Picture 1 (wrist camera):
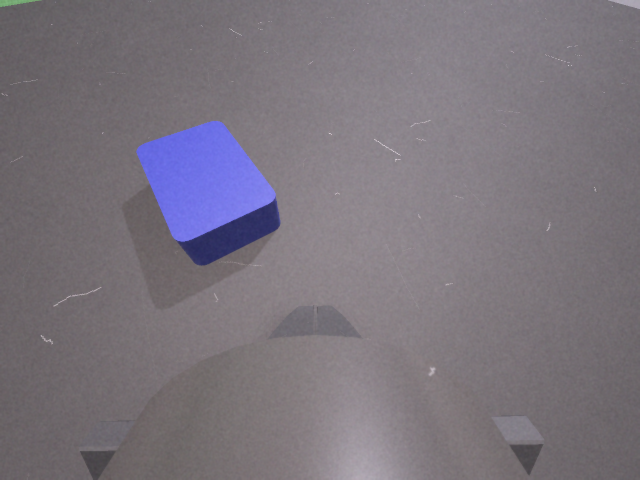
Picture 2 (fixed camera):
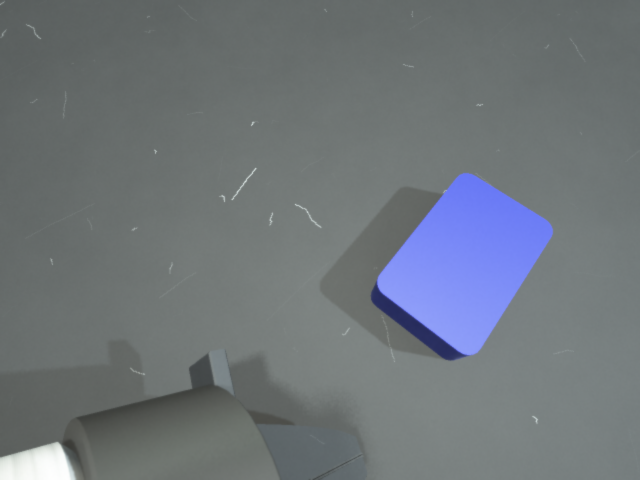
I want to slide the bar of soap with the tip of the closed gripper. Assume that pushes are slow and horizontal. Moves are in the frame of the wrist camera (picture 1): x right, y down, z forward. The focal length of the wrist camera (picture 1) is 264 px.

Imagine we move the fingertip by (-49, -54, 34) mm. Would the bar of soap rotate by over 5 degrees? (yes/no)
no
